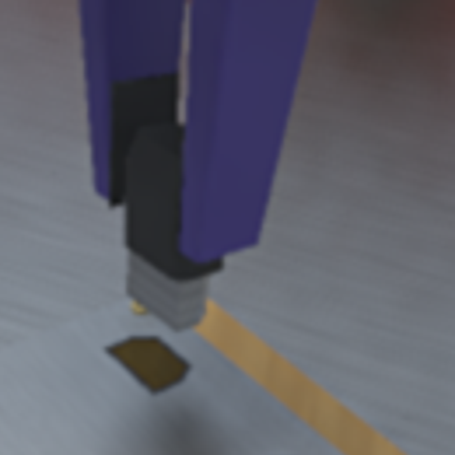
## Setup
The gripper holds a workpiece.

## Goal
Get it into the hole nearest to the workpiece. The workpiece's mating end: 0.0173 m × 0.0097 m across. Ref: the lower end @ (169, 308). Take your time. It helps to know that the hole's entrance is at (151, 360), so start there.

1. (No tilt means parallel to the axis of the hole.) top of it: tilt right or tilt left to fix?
left
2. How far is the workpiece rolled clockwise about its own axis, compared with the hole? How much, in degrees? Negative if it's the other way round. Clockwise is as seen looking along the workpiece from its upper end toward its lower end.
-2.4
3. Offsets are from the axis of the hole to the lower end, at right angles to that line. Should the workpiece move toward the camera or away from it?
away
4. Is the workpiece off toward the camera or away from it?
toward
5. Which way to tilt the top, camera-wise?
Toward the camera.
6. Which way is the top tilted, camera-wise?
Away from the camera.
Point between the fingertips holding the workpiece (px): (173, 221)
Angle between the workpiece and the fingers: 0.0°
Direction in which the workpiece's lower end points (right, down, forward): [-0.11, 0.79, 0.60]
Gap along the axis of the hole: 16.7 mm
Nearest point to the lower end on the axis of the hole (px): (147, 298)
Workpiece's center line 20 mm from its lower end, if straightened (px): (166, 223)
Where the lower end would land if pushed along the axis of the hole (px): (171, 370)
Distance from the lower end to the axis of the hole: 5.7 mm
